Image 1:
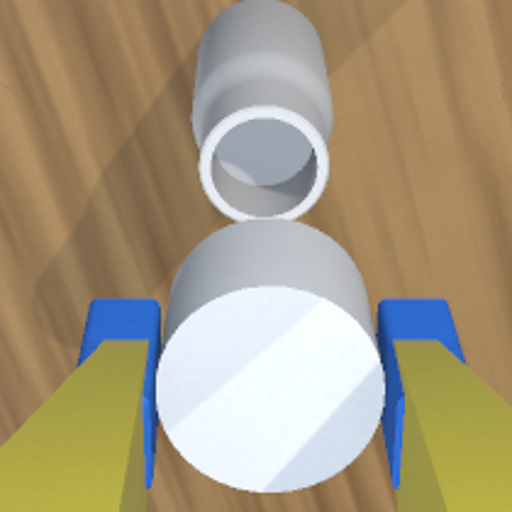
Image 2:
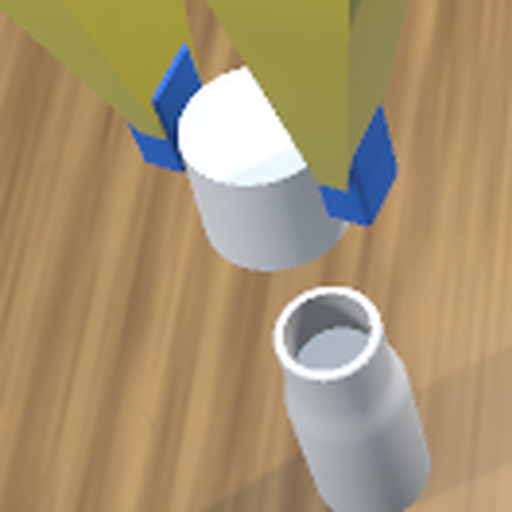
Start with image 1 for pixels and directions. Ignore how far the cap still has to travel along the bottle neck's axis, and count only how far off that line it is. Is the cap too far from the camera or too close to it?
Too far from the camera, by 2 mm.
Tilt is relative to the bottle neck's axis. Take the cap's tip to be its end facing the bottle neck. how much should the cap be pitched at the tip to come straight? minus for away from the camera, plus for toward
+5°
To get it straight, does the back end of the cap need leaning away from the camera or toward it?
Away from the camera
